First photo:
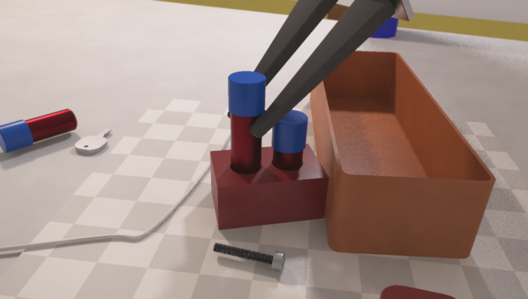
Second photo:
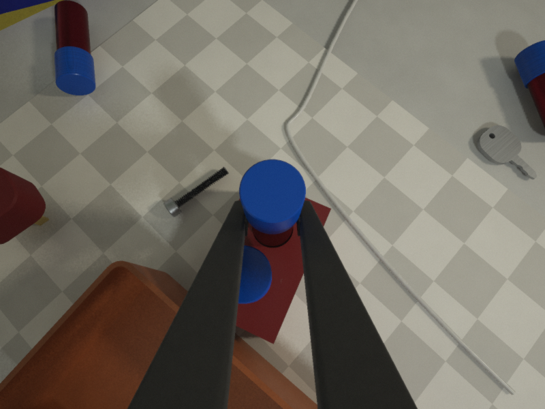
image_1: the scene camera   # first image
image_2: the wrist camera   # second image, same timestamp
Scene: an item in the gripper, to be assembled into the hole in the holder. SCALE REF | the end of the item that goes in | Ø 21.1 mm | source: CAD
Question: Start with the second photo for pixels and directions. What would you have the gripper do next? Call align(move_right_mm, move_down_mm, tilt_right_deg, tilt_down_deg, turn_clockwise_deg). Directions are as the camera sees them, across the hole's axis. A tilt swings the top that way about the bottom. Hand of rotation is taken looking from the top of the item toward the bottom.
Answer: align(0.2, 0.0, 0, 0, 0)
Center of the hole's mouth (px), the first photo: (245, 165)
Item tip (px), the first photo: (246, 164)
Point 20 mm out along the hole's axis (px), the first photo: (246, 140)
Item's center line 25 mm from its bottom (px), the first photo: (246, 132)
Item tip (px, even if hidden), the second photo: (272, 226)
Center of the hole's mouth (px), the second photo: (272, 227)
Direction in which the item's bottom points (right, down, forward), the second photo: [0.00, 0.27, 0.96]
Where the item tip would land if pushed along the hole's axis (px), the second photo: (272, 227)
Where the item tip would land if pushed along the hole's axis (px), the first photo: (246, 165)
